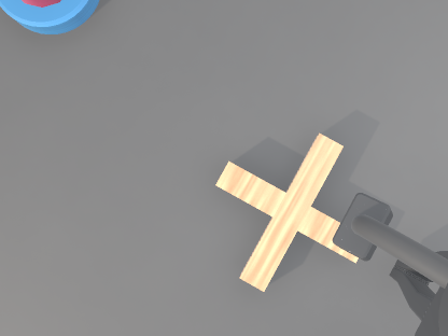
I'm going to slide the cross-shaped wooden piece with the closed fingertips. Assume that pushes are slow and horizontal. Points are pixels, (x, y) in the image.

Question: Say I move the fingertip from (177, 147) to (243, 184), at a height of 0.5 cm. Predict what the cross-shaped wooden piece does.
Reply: It slides along with almost no turn.
